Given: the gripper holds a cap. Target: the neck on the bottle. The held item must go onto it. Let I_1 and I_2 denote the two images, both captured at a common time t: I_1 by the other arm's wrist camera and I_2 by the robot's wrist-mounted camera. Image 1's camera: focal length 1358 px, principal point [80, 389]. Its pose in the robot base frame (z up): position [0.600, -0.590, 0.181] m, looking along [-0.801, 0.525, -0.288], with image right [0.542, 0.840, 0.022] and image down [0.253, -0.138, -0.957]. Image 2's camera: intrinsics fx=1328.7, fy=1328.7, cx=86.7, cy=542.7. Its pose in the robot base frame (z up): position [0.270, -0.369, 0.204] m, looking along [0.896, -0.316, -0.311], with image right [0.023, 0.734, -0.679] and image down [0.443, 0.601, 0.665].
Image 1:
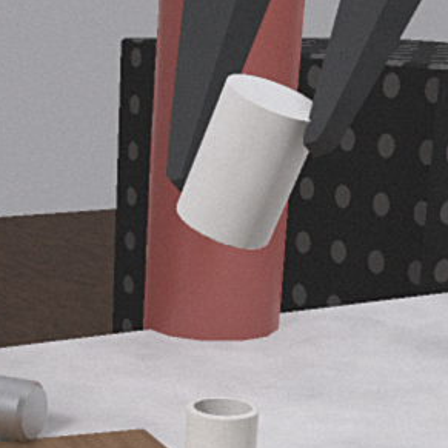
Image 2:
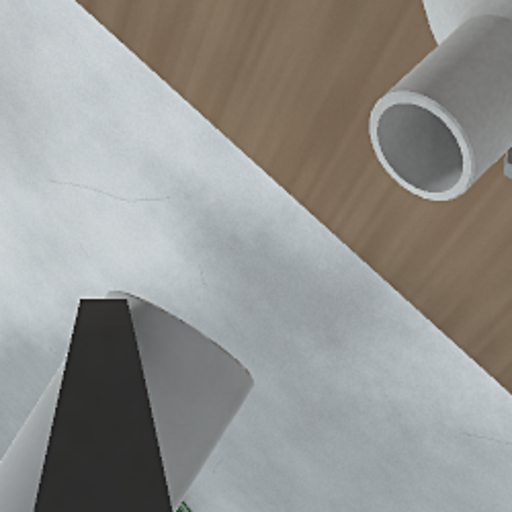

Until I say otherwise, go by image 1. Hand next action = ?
Swing the cap's rear end 18.6 deg left and 12.2 deg farther from the camera, pivoting on its leading end. Move the cap 2.1 mm right and 3.3 mm farther from the camera. Then guide it straight on.
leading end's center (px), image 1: [222, 224]
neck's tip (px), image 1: [222, 407]
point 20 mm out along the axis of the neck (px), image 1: [228, 313]
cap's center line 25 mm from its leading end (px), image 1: [271, 108]
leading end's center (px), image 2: [181, 338]
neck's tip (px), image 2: [419, 148]
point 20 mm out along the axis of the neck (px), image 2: [313, 249]
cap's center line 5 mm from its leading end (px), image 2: [157, 376]
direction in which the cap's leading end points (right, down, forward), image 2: [0.53, -0.85, 0.01]
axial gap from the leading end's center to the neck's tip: 38.6 mm
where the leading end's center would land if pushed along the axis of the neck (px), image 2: [392, 140]
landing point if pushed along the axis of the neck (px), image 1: [212, 411]
